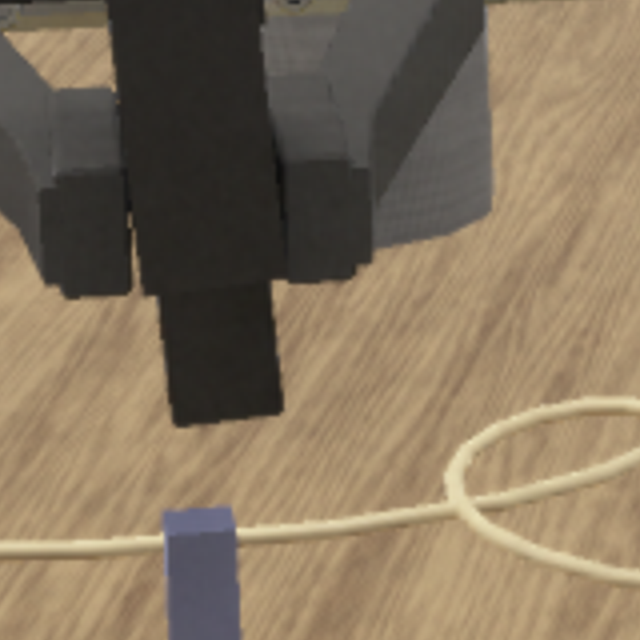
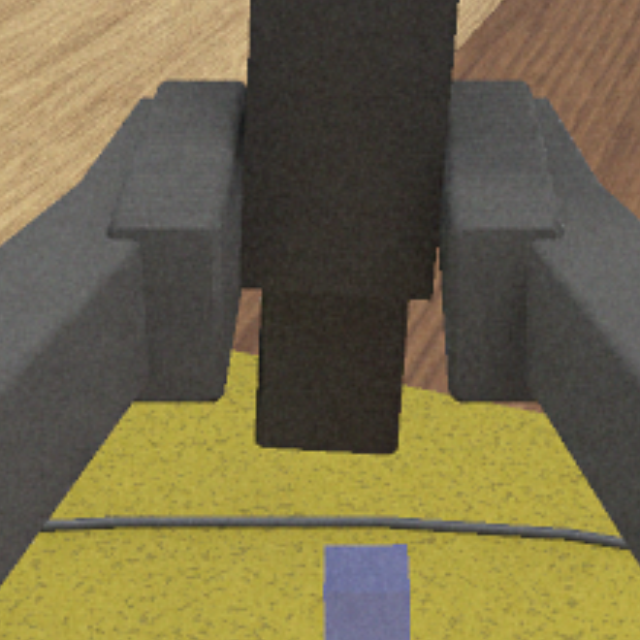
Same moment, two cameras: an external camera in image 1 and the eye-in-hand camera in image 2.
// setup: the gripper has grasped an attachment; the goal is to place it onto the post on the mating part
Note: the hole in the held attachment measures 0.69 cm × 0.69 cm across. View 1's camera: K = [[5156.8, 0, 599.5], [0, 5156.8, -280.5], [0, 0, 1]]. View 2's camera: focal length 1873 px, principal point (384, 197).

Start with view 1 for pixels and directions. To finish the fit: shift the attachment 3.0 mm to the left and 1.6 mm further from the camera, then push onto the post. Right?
No. Swing the attachment's top 3.9 degrees to the right, pivoting on its leading end. Then make that move, and guide it straight on.
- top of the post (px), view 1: (199, 520)
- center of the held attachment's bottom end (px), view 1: (226, 403)
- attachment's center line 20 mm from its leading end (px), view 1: (202, 202)
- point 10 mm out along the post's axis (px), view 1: (194, 420)
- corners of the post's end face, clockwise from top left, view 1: (162, 511), (230, 505), (236, 530), (167, 535)
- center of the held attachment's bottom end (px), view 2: (327, 419)
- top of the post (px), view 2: (366, 567)
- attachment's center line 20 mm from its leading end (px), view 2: (343, 173)
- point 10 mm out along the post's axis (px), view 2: (365, 454)
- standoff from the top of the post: 12.1 mm
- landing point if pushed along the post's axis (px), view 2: (329, 555)
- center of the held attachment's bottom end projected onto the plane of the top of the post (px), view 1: (231, 524)
